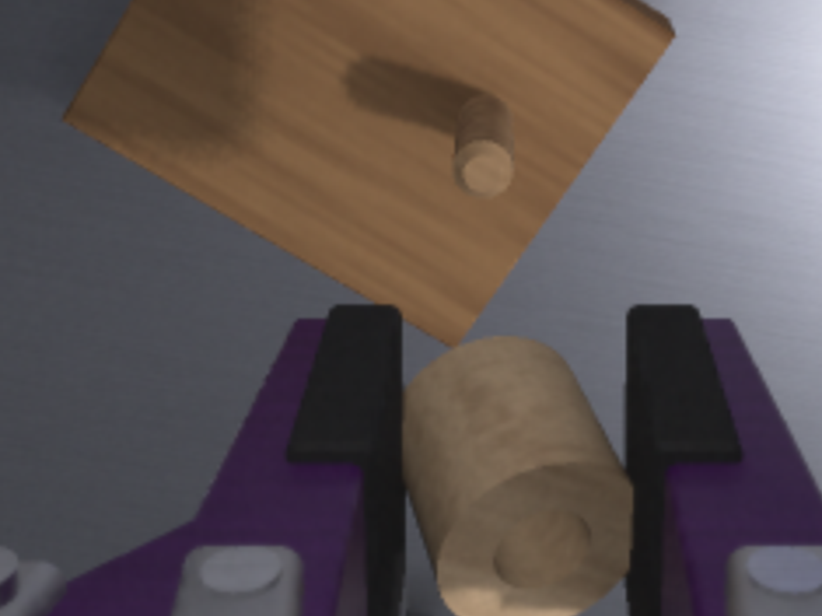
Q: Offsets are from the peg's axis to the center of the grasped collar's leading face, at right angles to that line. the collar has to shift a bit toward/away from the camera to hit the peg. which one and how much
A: toward, 7.7 mm

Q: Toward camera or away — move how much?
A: 7.7 mm toward the camera.

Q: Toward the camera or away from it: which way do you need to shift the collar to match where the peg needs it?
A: Toward

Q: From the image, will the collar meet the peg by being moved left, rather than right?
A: Yes

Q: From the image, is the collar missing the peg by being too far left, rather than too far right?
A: No

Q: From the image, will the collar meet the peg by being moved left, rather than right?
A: Yes

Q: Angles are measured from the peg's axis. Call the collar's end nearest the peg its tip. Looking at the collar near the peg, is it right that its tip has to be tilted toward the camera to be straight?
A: No

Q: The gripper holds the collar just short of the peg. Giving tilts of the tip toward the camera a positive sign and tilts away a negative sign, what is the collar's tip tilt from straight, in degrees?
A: +10°

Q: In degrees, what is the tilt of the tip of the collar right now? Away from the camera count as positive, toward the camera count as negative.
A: -10°

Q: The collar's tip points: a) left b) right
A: a

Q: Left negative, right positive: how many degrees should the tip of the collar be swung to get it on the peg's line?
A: 18°
